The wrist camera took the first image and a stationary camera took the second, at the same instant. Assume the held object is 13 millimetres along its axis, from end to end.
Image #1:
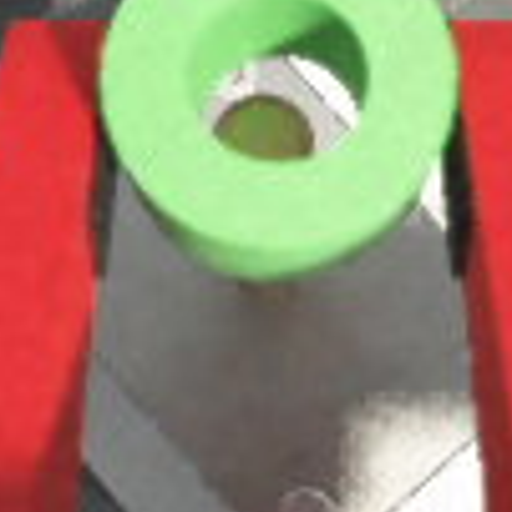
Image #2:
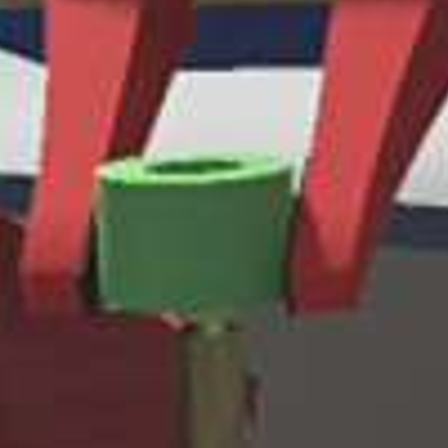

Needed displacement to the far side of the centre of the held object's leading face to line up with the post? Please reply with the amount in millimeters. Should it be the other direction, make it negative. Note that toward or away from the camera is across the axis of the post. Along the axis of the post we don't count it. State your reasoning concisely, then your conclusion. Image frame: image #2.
Image #2: leading end at (198, 294), post at (209, 318)
Image #1: leading end at (279, 133), post at (262, 139)
Let g be the gap along the axis, d the offset away from image #2's camera, and s the offset to the right in image #2
s ≈ -1.0 mm
In image #2 it looks 2.3 mm out along the axis: 0.98 g + 0.19 d = 2.3
In image #1 it looks 0.4 mm out along the axis: 0.25 g - 0.95 d - 0.19 s = 0.4
Solving: g = 2.3 mm, d = 0.4 mm
So: -0.4
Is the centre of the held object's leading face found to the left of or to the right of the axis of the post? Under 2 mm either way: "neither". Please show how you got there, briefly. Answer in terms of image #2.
Leading end at (198, 294), post at (209, 318)
Gap along the axis ≈ 2.3 mm
Pushed straight on, it lands at (199, 317)
Its miss has a component of 10.1 px left
Scale that way ≈ 10.03 px/mm
Offset = 10.1 / 10.03 = 1.0 mm
So: neither
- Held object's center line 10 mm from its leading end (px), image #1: (278, 89)
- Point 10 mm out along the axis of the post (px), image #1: (260, 97)
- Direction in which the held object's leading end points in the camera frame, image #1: [0.00, 0.24, 0.97]
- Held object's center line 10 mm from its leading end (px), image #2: (195, 194)
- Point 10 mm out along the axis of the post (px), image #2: (205, 217)
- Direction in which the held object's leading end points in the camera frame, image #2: [0.04, 1.00, -0.03]
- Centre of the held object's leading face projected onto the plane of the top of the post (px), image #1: (279, 141)
